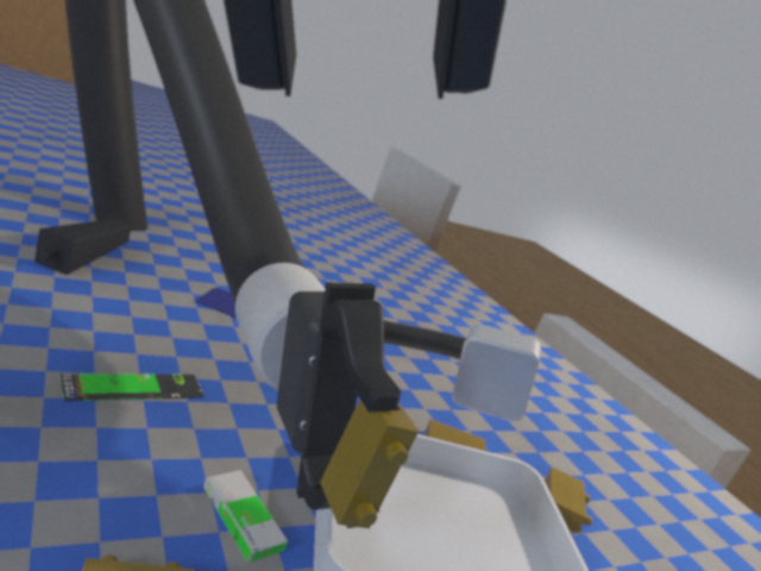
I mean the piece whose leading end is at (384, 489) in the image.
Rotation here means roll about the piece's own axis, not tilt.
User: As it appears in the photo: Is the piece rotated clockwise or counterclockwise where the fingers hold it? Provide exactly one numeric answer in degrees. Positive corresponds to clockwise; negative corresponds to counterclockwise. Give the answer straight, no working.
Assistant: 16

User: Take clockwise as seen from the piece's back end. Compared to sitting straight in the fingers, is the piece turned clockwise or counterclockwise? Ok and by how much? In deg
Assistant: Counterclockwise, 16°
